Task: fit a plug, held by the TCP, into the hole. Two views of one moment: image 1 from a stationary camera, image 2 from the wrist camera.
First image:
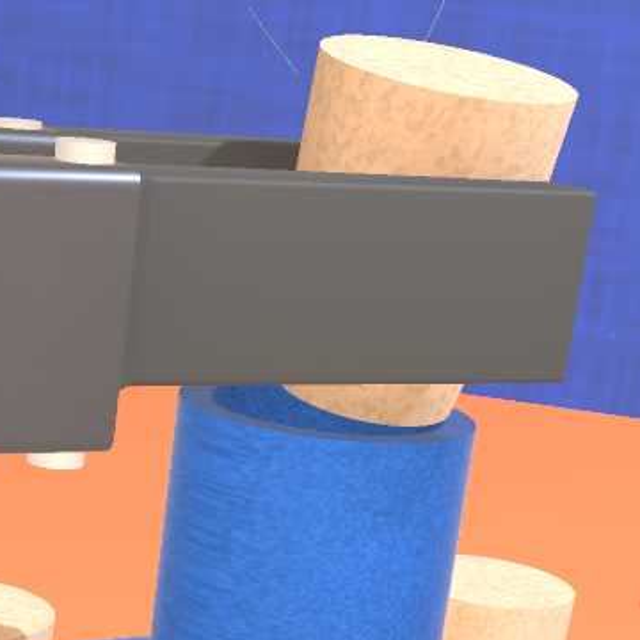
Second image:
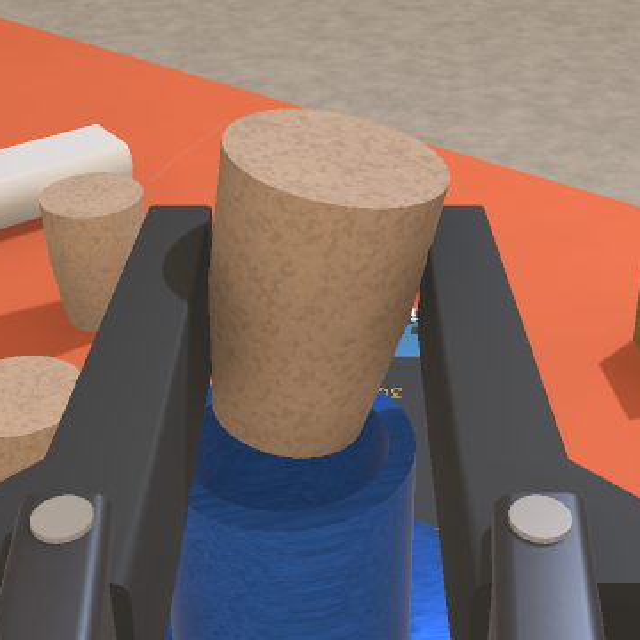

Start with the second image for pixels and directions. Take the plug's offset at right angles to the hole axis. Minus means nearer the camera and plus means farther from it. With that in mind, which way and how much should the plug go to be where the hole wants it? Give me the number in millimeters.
-4.1 mm

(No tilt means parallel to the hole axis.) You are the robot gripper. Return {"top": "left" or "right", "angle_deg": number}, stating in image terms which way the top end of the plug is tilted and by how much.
{"top": "right", "angle_deg": 10.2}

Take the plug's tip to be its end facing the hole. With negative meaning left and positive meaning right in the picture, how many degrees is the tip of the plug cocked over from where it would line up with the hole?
-10.2°

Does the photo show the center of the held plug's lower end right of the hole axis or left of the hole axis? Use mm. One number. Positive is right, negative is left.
0.3

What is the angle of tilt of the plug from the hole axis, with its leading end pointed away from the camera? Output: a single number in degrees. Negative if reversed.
-0.3

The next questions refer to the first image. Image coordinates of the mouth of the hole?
(325,406)

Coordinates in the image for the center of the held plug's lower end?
(362,390)

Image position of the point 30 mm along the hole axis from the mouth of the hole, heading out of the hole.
(366,112)

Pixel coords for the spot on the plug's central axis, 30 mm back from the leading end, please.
(437,106)

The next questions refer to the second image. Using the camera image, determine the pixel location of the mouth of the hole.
(286,441)

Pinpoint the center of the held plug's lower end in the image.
(288,408)

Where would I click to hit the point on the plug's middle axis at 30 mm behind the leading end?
(330,186)

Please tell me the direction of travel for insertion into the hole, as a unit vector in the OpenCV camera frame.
[0.00, 0.89, 0.46]

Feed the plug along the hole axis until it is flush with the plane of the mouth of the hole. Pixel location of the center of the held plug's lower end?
(288,420)

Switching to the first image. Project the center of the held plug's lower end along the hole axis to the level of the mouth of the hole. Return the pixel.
(360,406)
